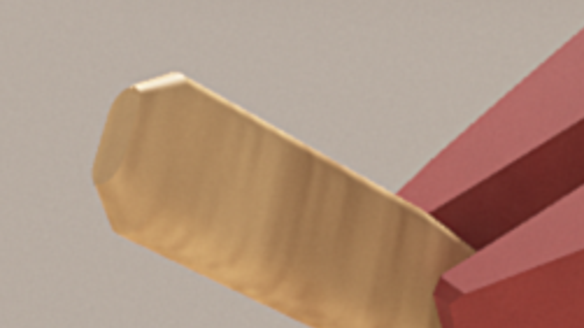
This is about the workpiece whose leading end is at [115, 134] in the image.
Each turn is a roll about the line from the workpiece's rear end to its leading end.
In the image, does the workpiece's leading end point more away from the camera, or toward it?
toward
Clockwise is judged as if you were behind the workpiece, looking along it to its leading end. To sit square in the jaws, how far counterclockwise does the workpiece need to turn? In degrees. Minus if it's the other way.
30
